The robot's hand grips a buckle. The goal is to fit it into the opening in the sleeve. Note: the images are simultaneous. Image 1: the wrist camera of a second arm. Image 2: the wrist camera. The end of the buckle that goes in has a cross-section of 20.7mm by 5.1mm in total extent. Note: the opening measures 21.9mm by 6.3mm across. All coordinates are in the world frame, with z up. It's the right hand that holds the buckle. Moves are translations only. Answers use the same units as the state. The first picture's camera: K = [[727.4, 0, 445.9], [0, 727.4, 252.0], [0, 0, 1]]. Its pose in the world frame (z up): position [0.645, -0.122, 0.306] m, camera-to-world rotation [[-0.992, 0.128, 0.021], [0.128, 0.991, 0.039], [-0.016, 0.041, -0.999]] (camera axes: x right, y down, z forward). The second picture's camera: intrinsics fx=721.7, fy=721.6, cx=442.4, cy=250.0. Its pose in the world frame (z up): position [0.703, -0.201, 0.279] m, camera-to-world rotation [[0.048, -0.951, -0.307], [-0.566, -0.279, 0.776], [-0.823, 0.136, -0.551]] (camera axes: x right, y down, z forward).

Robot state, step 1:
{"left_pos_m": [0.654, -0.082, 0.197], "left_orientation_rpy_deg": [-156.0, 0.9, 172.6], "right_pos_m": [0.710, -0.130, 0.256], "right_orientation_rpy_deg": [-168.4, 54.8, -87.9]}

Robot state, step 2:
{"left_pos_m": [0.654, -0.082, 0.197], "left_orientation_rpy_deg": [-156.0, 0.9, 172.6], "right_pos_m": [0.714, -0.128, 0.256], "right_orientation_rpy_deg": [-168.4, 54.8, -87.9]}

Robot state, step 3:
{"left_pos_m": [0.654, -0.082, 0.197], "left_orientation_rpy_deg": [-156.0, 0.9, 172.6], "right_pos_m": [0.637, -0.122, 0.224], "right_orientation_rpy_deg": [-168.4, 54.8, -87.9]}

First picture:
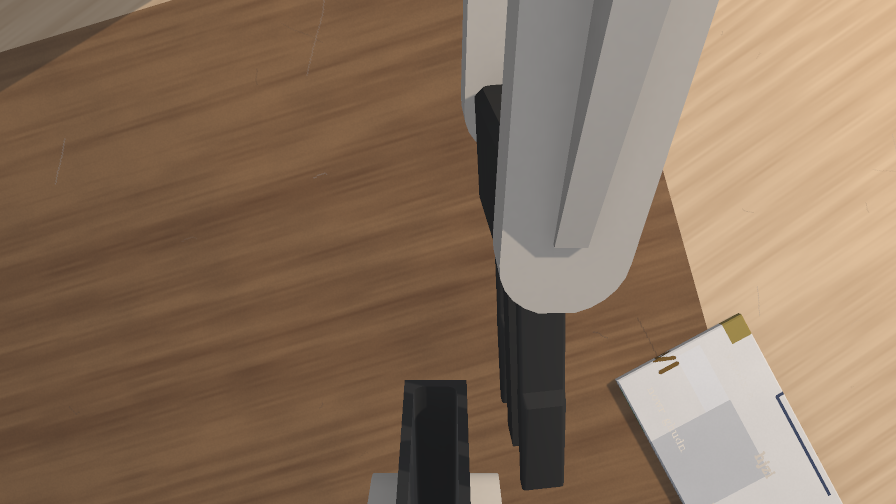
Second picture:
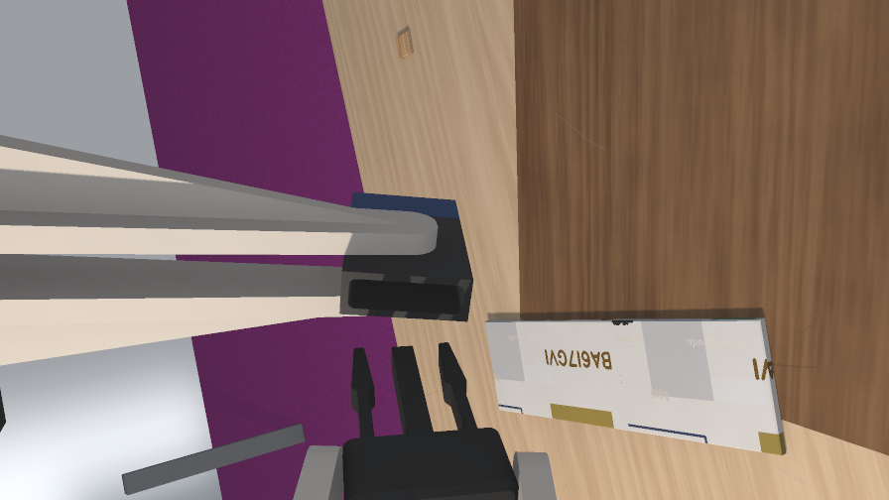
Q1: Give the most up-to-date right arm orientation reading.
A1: [-168.4, 54.8, -87.9]
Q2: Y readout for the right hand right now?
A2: -0.122 m
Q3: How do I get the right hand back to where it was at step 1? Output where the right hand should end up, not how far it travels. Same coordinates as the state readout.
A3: [0.710, -0.130, 0.256]
